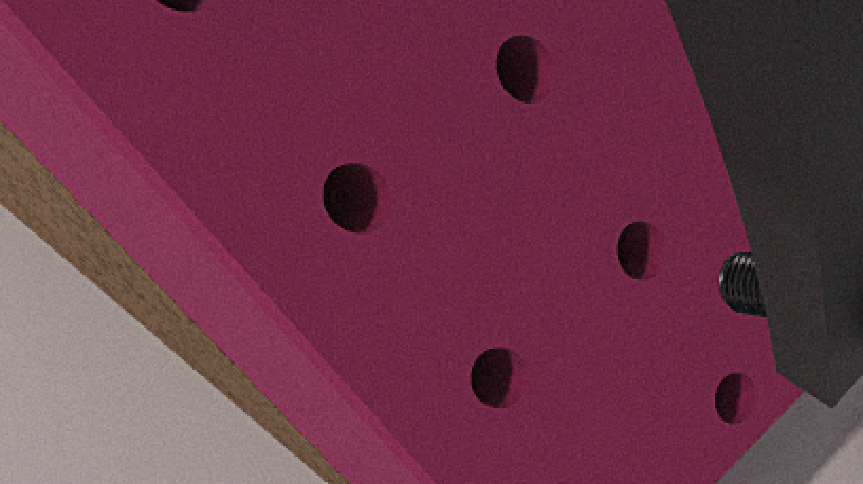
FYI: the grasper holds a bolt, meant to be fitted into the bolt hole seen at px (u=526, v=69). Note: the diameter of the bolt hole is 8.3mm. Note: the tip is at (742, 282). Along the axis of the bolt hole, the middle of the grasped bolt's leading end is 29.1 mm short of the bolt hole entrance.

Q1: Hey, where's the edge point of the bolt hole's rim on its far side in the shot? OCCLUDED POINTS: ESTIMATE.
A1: (555, 73)
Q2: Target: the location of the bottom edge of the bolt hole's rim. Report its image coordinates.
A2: (527, 103)
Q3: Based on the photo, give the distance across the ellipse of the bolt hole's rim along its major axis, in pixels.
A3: 70 px
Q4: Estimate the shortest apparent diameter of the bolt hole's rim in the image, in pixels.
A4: 57 px
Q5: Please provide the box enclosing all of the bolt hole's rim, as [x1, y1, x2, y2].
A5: [496, 35, 555, 103]
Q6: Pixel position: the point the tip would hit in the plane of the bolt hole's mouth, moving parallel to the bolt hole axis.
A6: (616, 264)
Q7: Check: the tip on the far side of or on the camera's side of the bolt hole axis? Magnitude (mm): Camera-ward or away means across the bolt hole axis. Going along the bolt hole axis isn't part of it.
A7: far side, 12.7 mm
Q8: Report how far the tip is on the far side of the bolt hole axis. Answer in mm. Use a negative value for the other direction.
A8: 12.7
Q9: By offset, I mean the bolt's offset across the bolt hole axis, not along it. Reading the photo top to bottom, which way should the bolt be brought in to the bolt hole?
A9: Toward the top
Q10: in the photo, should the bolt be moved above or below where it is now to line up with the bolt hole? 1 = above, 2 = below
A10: 1
